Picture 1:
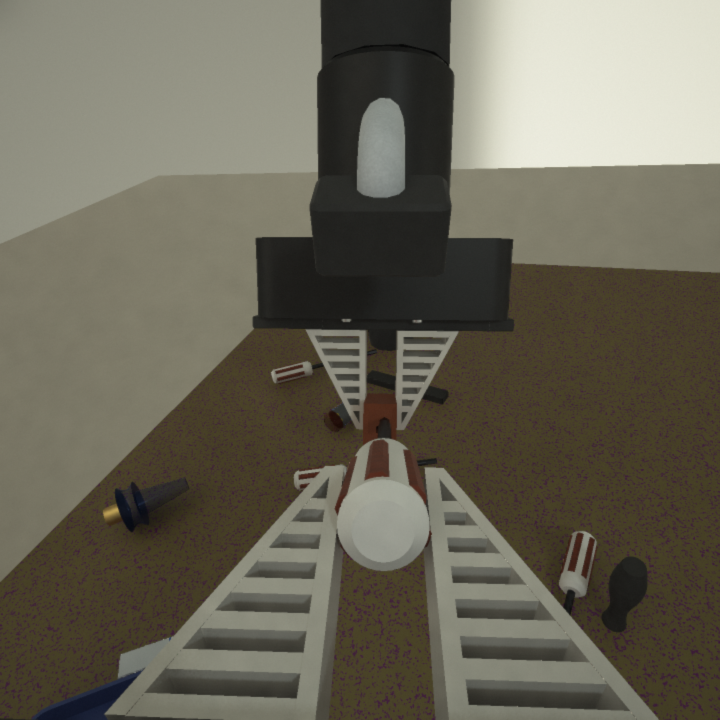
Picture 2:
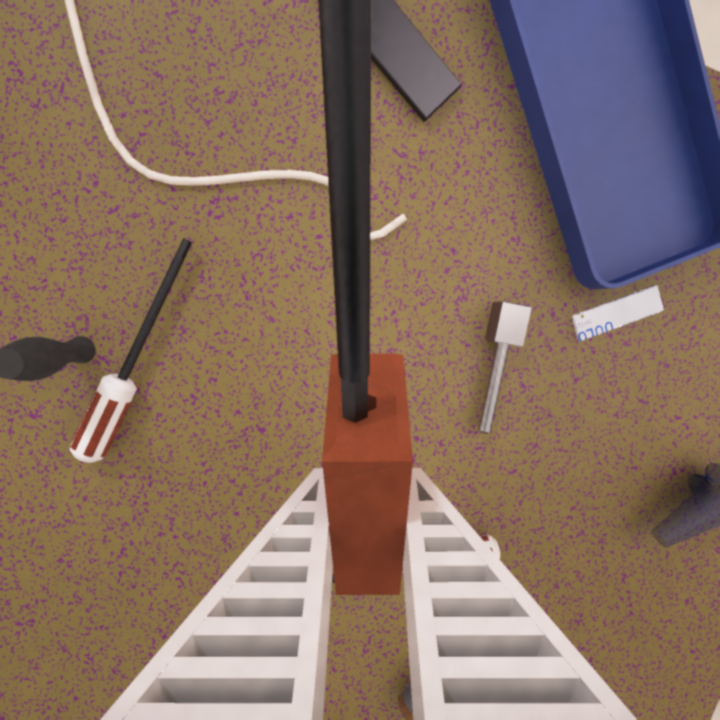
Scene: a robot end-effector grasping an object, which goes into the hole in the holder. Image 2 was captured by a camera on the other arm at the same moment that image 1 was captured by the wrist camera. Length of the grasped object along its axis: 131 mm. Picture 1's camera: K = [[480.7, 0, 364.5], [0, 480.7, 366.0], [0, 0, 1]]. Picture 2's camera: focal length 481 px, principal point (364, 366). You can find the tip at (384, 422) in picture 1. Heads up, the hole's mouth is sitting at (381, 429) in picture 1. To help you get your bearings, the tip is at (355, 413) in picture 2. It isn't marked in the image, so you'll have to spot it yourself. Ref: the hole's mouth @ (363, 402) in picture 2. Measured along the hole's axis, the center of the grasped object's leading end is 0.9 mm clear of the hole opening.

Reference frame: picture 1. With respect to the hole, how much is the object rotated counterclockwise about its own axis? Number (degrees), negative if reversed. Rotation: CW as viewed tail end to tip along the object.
+2
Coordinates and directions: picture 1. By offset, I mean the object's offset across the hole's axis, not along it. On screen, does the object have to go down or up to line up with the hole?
Down
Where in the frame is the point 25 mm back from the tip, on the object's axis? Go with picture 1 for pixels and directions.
(384, 431)
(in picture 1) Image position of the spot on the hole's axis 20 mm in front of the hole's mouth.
(380, 437)
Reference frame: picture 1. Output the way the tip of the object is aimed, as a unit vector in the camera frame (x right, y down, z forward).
[0.04, -0.04, 1.00]
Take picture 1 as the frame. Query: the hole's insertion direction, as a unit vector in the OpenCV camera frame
[0.04, -0.03, 1.00]
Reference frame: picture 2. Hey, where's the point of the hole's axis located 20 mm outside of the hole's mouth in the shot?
(362, 314)
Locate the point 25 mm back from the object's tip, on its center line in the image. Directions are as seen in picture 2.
(352, 295)
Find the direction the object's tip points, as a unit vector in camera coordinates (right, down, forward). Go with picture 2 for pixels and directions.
[0.00, 0.75, 0.66]
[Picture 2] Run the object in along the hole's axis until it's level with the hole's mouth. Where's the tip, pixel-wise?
(355, 416)
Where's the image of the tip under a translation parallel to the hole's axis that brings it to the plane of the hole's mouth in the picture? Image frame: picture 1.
(384, 422)
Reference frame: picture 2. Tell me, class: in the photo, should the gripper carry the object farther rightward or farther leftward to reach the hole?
It should carry it farther rightward.
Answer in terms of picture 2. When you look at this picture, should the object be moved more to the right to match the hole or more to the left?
right
